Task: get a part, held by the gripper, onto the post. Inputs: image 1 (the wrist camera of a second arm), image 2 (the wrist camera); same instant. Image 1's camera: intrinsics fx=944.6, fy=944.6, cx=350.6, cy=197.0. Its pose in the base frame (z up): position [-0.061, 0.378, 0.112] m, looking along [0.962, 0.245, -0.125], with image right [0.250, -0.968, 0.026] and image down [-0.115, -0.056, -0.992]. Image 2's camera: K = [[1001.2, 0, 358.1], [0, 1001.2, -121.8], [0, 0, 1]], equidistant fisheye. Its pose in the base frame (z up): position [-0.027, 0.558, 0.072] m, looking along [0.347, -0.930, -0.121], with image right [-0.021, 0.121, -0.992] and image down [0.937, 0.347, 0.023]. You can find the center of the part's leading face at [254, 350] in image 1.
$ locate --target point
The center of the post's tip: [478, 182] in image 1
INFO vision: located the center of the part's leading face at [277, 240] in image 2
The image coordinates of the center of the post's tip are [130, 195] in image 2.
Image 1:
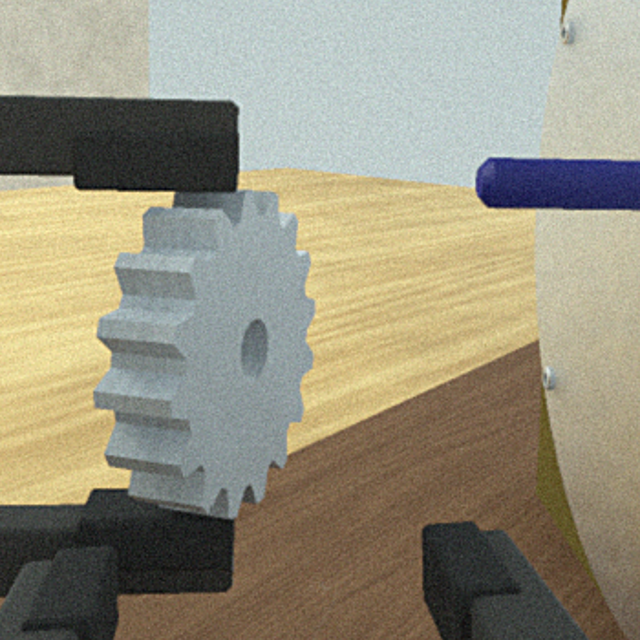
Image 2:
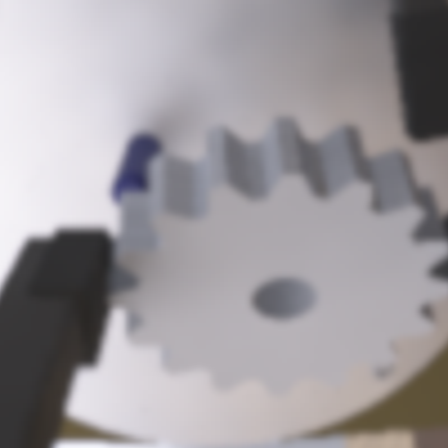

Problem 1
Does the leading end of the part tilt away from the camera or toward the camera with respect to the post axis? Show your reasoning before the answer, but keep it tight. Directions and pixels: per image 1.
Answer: If it were straight, the part would be seen about 90° from end-on
It's seen about 115° from end-on
Its tail end leans 115 - 90 = 25° away from the camera, so its leading end points toward the camera
Answer: Toward
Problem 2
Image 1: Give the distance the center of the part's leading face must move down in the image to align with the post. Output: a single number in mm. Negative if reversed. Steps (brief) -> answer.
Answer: Leading end at [254, 350], post at [478, 182]
Gap along the axis ≈ 37.6 mm
Pushed straight on, it lands at [477, 349]
Its miss has a component of 167.1 px down in the image
Scale that way ≈ 5.88 px/mm
Offset = 167.1 / 5.88 = 28.4 mm
Answer: -28.4
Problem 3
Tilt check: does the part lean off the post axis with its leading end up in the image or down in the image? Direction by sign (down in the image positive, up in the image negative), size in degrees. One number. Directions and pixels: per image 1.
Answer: 3
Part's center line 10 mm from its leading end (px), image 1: [201, 344]
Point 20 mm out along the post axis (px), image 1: [362, 181]
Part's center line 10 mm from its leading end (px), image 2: [282, 285]
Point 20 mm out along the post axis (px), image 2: [119, 230]
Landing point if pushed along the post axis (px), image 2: [269, 172]
